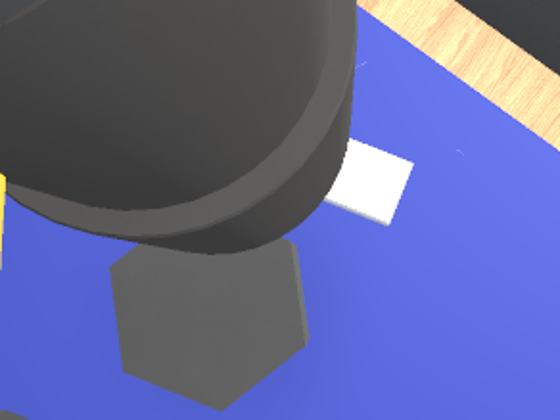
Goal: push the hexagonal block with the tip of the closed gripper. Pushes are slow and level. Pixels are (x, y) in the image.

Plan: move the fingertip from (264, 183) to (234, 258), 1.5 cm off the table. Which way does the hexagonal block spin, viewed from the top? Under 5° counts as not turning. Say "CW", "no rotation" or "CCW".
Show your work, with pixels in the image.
In the image, it goes mostly down.
The center of mass is at (216, 304).
The push's line passes through the center of mass.
Pushing down, through the center of mass, slides it with almost no turn.
Answer: no rotation
